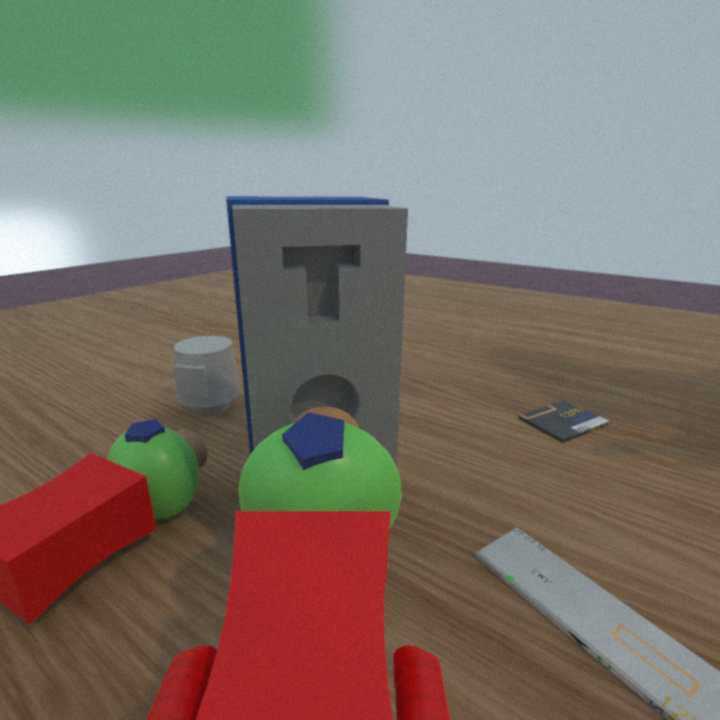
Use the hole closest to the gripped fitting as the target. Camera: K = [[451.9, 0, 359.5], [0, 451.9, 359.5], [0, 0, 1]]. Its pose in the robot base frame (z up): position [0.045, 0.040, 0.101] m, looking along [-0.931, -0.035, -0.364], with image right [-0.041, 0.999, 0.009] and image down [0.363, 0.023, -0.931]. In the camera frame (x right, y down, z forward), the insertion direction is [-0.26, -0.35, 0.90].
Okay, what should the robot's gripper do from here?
Tilt the gripped fitting's back end 19° right and 11° closer to the camera, pivoting on its leading end. Move the gripped fitting 2 mm right and 1 mm farther from the camera. Then slide it straight in.
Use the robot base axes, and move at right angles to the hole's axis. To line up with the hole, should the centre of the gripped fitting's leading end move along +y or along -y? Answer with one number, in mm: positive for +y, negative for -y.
2
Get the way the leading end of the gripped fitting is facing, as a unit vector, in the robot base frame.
[-0.96, -0.04, 0.27]
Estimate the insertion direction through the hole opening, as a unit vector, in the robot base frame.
[-0.95, -0.30, 0.00]
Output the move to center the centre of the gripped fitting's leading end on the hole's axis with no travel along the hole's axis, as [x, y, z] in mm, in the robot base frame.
[-0.6, 2.1, -0.5]
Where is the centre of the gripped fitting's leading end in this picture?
[326, 430]
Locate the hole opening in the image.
[325, 407]
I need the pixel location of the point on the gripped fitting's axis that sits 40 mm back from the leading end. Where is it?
[309, 624]
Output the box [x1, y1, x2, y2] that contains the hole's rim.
[291, 375, 358, 437]
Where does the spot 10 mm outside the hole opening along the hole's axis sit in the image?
[334, 427]
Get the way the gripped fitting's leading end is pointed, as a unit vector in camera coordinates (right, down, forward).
[0.00, -0.60, 0.80]
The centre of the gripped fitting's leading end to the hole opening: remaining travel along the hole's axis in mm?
12 mm
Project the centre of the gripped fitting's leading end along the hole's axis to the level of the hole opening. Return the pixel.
[316, 406]
